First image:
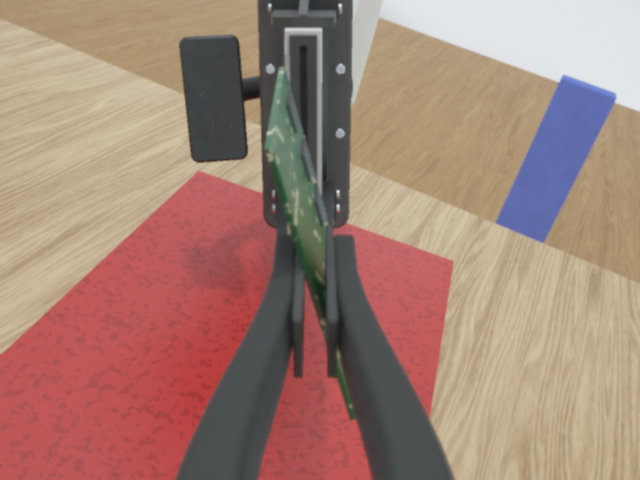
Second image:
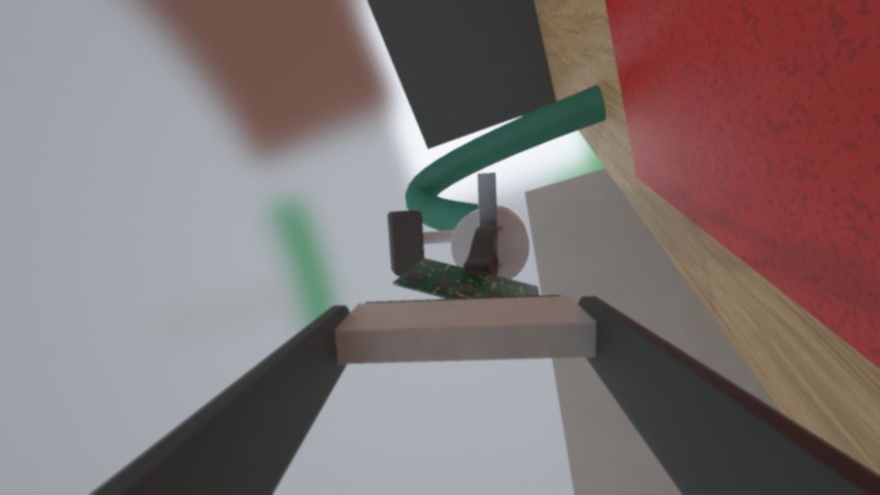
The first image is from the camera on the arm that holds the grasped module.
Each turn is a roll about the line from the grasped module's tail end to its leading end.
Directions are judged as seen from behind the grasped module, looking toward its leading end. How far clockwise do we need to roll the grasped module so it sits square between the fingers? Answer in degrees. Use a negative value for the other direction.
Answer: 14.6

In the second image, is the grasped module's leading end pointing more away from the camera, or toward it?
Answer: toward

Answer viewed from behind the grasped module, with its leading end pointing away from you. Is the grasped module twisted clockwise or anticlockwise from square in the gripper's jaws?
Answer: anticlockwise

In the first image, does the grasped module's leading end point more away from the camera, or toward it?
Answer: away
